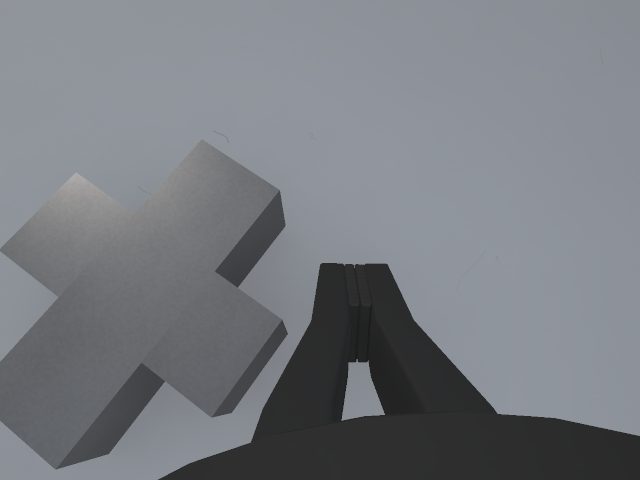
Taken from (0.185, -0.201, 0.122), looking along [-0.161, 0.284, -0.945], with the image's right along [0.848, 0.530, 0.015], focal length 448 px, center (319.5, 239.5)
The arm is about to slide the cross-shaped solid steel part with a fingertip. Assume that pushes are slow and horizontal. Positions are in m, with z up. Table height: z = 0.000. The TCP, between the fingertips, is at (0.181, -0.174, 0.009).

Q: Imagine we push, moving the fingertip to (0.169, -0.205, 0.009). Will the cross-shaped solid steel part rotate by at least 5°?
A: Yes.
